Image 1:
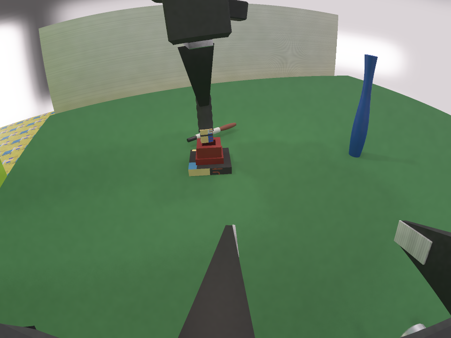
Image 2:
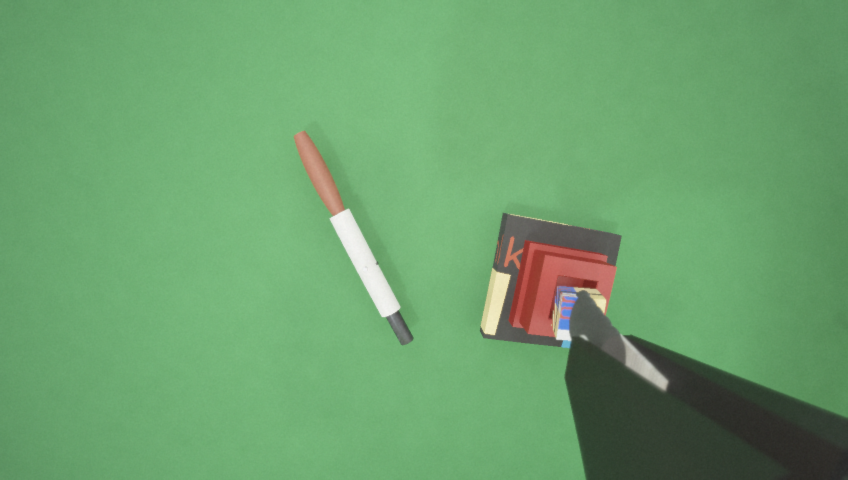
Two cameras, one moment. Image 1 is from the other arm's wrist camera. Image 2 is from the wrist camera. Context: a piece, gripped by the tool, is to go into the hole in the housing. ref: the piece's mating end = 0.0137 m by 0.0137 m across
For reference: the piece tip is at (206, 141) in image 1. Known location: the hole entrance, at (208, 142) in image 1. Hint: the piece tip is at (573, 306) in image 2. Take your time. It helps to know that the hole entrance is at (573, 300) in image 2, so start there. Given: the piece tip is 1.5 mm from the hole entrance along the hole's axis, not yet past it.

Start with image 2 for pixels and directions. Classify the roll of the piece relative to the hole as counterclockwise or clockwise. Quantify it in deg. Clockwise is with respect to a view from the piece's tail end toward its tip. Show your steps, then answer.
Across its tip, its midline runs from (555, 305) to (592, 308)
Matched to the hole, that would run from (555, 303) to (591, 310)
So it's rolled about 6° counterclockwise
Answer: counterclockwise, 6 deg

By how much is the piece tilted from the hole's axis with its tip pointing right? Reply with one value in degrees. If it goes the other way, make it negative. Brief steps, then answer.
Tip at (573, 306)
30 mm back along its center line: (591, 336)
If it were straight, that would be at (612, 336)
The difference has a component of 20.1 px left
At about 3.27 px/mm, that's 20.1 / 3.27 = 6.1 mm
Its tail end leans asin(6.1 / 30) = 12° that way, so its tip points right
Answer: 12
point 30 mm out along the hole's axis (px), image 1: (207, 117)
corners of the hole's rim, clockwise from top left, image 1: (202, 140), (215, 139), (215, 145), (202, 145)
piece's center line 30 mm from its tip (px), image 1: (204, 115)
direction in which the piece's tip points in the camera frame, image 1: [0.06, 0.94, 0.34]
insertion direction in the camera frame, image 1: [0.03, 0.85, 0.52]
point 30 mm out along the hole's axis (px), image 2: (611, 328)
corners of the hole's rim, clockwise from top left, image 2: (558, 275), (597, 281), (587, 323), (548, 318)
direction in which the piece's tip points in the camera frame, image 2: [0.17, -0.12, 0.98]
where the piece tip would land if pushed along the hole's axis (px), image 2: (572, 305)
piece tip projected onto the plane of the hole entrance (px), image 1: (207, 142)

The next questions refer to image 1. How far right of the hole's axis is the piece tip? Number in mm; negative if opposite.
-1.9

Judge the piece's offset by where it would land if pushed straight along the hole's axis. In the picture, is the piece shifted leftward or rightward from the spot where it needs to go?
It's shifted leftward.
